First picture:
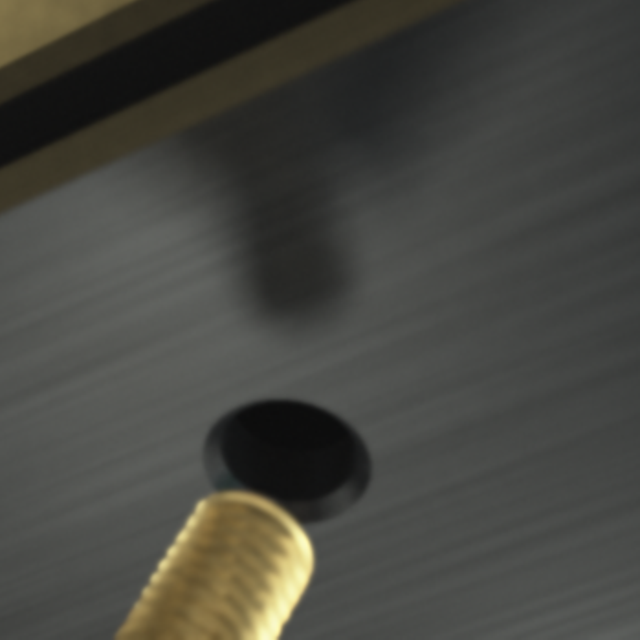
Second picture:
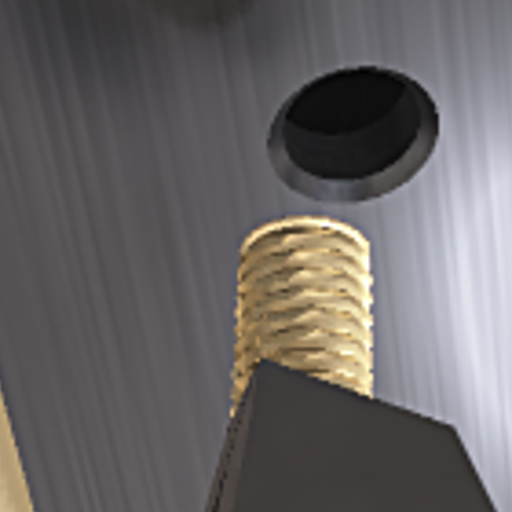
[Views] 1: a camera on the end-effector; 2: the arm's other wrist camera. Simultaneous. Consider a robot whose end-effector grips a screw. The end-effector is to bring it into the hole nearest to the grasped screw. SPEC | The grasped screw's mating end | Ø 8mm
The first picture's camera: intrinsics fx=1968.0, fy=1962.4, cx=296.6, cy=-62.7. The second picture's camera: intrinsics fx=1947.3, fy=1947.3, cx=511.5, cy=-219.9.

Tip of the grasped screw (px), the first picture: [255, 539]
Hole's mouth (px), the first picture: [286, 462]
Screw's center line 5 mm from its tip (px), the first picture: [220, 597]
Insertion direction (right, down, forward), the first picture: [0.10, -0.49, 0.87]
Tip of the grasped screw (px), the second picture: [304, 249]
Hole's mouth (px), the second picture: [354, 136]
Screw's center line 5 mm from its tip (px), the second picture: [303, 324]
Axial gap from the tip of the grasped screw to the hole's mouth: 11.8 mm
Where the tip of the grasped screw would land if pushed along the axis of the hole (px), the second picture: [280, 124]
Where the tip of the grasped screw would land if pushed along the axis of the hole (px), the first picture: [277, 405]
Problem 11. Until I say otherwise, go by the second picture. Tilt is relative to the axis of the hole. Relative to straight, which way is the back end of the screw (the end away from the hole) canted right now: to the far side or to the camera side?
Far side
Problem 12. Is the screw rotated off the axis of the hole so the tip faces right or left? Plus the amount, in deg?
Right, 11°
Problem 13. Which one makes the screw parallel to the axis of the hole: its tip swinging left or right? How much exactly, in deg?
Left, 11°
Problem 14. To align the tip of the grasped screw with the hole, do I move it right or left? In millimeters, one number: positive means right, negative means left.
+4.5
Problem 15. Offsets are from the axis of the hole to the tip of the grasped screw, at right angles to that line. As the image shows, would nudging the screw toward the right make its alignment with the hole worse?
No
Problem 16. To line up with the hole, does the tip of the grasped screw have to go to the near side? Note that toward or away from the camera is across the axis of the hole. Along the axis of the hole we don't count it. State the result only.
No
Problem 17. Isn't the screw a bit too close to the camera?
Yes
